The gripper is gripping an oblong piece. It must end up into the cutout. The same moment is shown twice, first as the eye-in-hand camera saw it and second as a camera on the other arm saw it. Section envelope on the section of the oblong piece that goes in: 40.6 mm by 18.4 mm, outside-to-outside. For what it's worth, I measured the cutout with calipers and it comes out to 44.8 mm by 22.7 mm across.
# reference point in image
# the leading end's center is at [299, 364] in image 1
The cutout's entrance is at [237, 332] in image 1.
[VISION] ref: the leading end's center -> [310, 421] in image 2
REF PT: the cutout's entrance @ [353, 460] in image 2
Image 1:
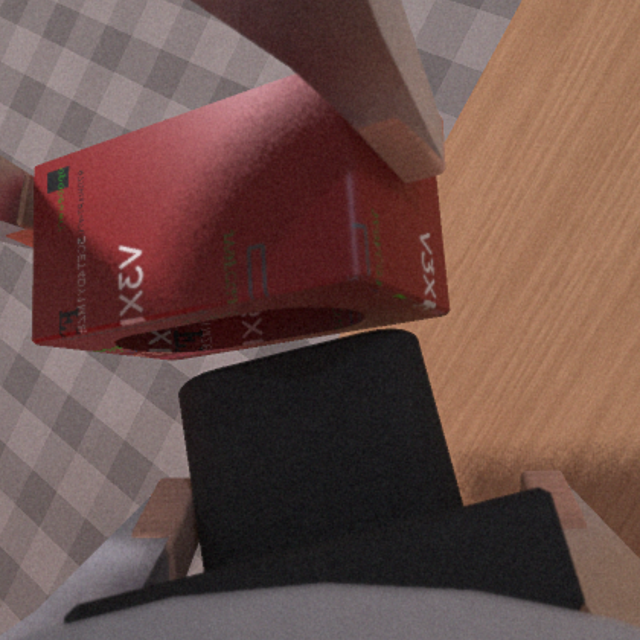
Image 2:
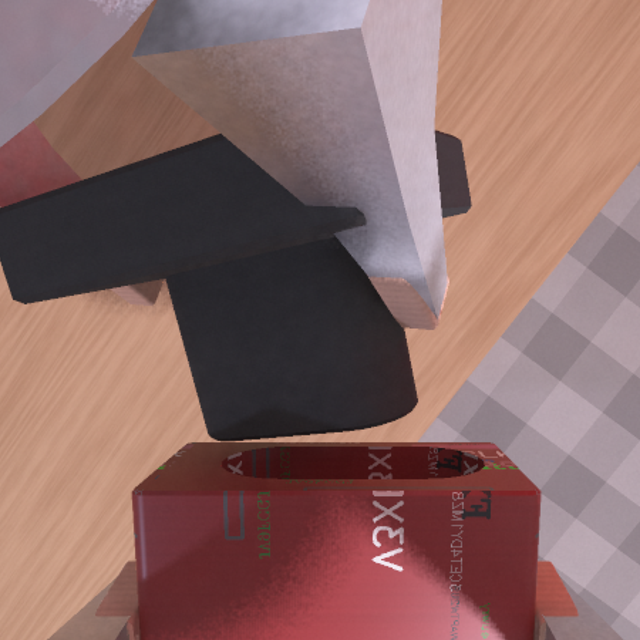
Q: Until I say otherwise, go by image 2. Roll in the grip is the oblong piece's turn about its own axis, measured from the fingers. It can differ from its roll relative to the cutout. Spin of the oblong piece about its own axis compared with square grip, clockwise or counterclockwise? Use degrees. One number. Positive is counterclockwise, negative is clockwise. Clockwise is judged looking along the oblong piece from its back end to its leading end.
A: +4
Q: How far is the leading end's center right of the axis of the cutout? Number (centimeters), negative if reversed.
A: -0.75
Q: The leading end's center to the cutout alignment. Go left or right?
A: right
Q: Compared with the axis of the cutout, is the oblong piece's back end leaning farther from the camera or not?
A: no
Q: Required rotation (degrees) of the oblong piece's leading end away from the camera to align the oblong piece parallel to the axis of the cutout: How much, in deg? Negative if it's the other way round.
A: -4
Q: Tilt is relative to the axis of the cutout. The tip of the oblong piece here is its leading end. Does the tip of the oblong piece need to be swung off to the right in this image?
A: No.
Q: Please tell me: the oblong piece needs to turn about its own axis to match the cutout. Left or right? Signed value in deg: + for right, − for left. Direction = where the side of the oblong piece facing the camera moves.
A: +23
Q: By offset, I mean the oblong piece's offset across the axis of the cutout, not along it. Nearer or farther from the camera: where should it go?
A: nearer
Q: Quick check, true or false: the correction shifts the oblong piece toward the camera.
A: True
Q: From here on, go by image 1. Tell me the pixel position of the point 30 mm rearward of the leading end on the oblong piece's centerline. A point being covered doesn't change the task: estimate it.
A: [337, 548]
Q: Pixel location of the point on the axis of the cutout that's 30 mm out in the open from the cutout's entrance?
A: [245, 520]
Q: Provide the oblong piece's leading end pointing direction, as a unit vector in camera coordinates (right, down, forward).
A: [-0.23, -0.91, 0.33]
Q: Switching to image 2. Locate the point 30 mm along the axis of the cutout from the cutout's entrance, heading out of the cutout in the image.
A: [353, 282]
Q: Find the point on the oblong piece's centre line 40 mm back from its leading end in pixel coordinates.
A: [256, 191]
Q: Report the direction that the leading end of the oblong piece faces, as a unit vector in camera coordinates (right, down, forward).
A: [0.21, 0.95, 0.23]
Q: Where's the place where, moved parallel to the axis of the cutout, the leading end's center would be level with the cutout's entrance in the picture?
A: [310, 452]
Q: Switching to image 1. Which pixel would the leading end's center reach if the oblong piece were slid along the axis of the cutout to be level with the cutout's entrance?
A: [297, 330]
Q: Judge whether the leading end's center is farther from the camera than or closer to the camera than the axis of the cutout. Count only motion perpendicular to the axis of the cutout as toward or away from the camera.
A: farther
